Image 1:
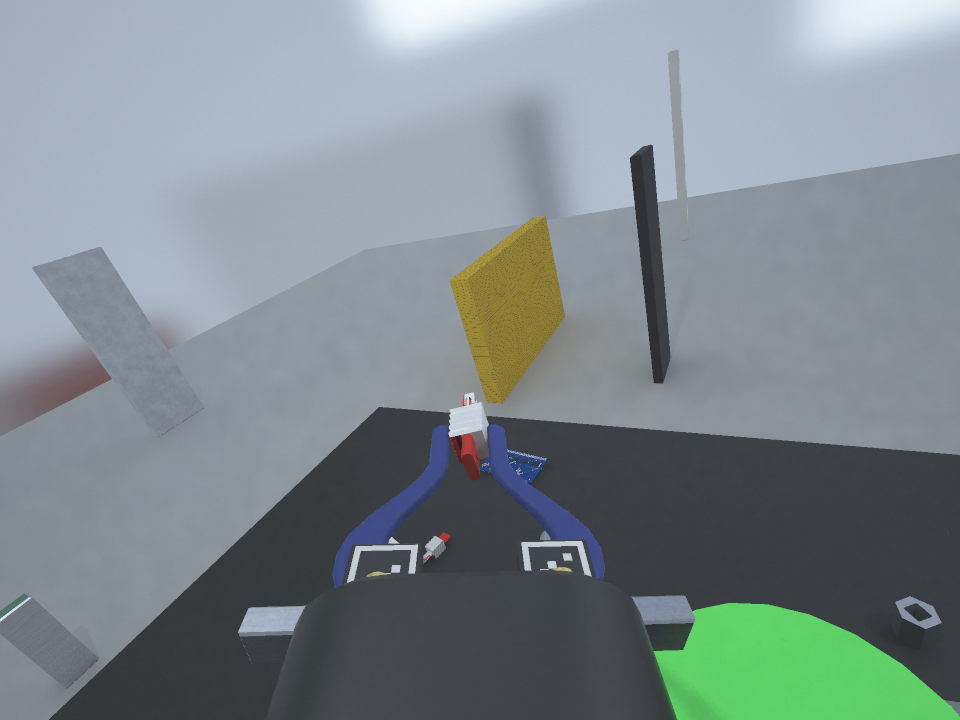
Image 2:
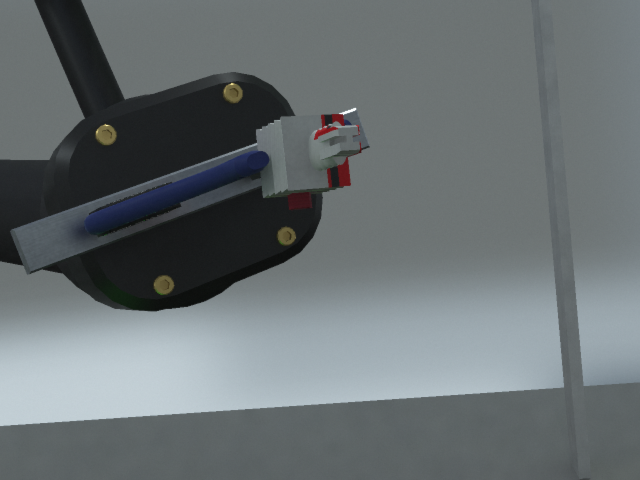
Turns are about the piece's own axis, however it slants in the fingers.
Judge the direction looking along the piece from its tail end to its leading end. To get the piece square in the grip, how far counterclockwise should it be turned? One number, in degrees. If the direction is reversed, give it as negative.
-15
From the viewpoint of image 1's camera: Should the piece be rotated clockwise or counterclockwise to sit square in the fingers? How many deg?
Clockwise, 15 degrees
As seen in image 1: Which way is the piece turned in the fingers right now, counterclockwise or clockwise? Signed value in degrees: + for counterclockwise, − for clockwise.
15
